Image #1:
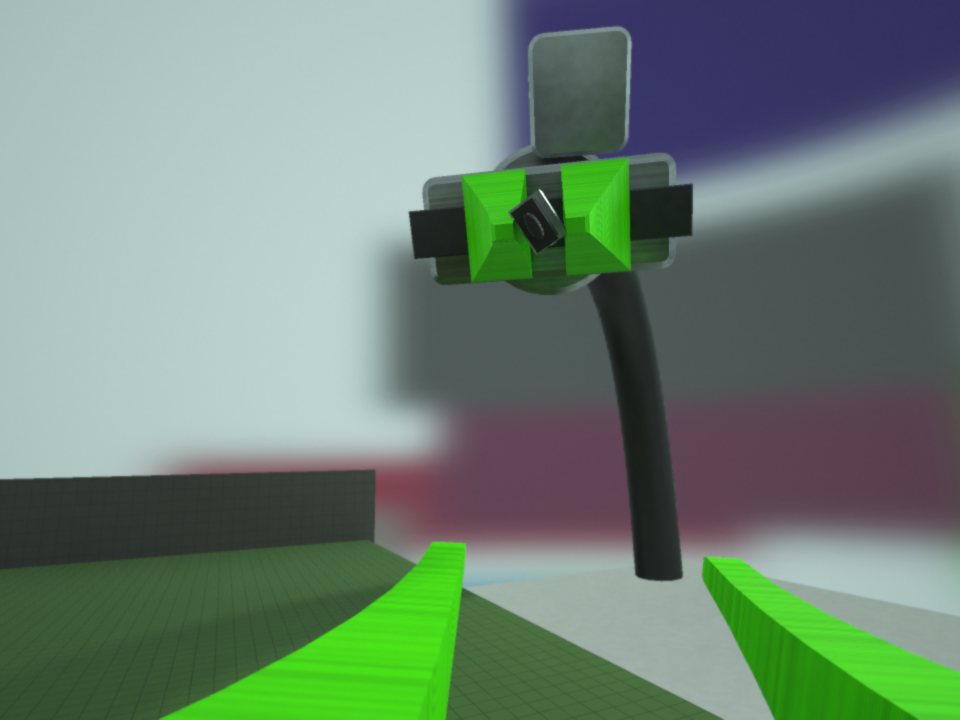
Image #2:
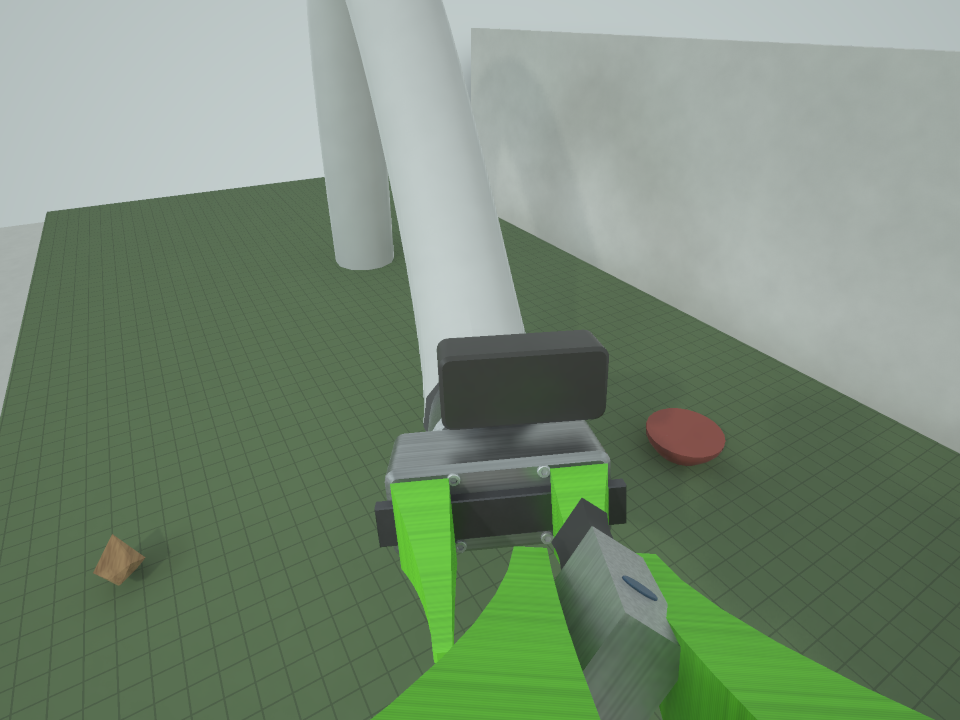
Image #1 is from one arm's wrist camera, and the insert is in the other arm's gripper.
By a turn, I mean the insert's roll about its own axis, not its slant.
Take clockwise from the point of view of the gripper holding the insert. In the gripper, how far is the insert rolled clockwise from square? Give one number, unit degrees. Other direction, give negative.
+30
